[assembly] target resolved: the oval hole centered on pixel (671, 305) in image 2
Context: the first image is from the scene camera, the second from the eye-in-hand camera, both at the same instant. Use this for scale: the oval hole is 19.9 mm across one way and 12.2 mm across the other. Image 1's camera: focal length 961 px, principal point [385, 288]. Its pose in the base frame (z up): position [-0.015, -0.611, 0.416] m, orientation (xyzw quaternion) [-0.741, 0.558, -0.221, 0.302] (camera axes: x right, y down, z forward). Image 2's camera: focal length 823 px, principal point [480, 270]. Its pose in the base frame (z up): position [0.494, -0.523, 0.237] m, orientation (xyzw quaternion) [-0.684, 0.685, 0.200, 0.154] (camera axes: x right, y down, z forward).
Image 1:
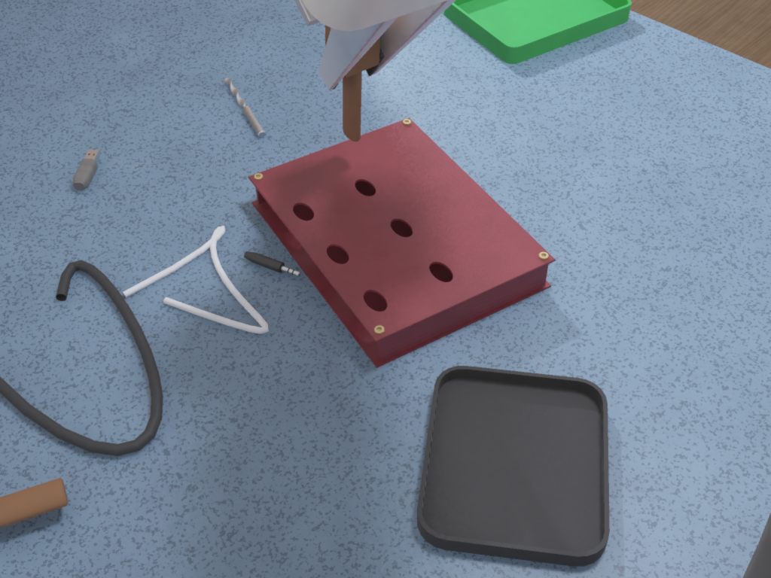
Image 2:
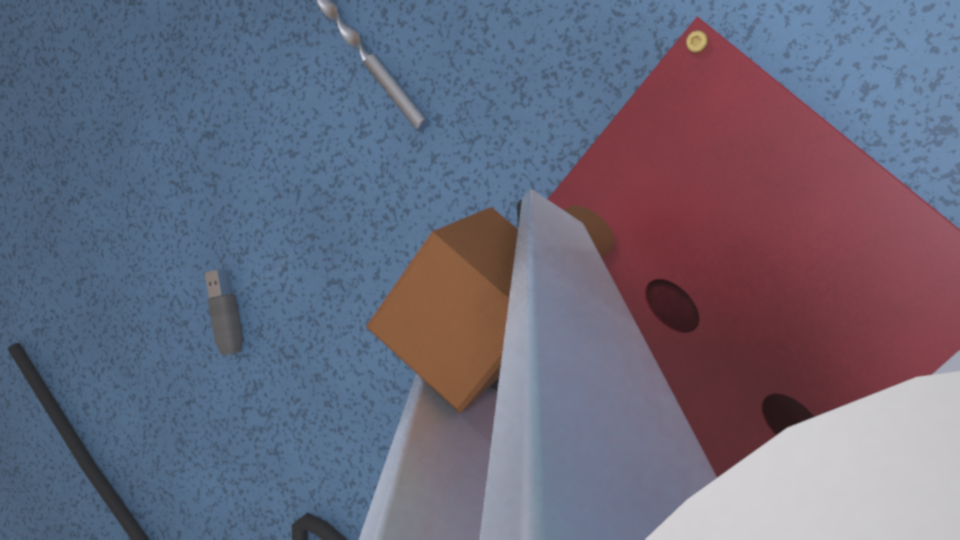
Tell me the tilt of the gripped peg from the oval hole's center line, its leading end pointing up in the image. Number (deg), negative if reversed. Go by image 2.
10

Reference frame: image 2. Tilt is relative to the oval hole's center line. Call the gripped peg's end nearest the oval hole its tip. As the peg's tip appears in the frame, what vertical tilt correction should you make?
Tip tilted down

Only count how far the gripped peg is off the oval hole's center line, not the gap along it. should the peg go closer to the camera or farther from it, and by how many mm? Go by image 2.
closer to the camera, 11.7 mm

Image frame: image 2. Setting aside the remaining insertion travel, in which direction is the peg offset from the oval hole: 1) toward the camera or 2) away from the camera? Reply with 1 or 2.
2

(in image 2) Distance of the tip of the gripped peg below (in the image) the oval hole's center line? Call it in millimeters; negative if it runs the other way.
-27.0

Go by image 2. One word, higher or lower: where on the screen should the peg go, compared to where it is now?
lower

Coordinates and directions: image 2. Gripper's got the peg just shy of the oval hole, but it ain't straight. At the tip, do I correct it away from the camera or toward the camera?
Toward

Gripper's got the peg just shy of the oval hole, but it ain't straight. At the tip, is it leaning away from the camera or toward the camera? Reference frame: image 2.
Away

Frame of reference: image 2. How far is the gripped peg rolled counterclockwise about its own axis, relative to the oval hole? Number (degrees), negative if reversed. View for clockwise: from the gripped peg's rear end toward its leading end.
1
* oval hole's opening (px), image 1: [365, 187]
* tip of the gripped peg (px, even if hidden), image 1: [351, 133]
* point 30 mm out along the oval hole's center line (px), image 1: [364, 152]
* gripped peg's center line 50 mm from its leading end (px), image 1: [352, 80]
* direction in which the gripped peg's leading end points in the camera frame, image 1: [-0.04, 0.55, 0.84]
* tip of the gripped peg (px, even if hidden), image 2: [590, 228]
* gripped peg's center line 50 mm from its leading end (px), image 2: [532, 267]
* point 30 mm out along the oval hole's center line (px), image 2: [640, 316]
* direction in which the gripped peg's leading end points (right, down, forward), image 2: [0.39, -0.23, 0.89]
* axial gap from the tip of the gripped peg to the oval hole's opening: 24.5 mm
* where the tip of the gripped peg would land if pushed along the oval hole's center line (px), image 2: [619, 226]
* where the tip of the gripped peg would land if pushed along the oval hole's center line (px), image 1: [352, 162]
